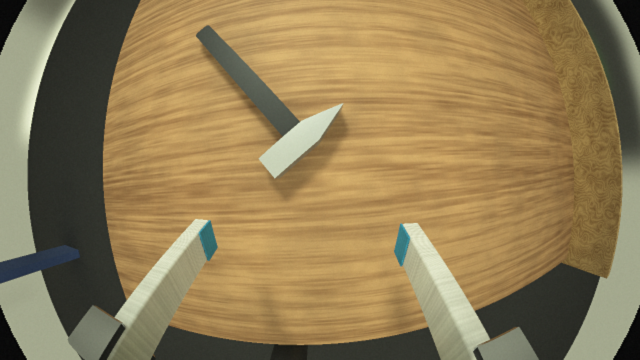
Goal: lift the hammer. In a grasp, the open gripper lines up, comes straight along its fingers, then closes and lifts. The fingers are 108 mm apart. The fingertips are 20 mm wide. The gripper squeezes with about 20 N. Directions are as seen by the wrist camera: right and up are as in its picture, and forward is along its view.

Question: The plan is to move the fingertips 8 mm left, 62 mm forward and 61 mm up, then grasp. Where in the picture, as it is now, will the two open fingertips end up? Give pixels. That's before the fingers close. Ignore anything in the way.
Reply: (238, 148) and (362, 147)

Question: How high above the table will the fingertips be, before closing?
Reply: 7 mm

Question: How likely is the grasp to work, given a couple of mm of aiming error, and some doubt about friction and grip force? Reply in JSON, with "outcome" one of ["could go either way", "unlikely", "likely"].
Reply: {"outcome": "likely"}
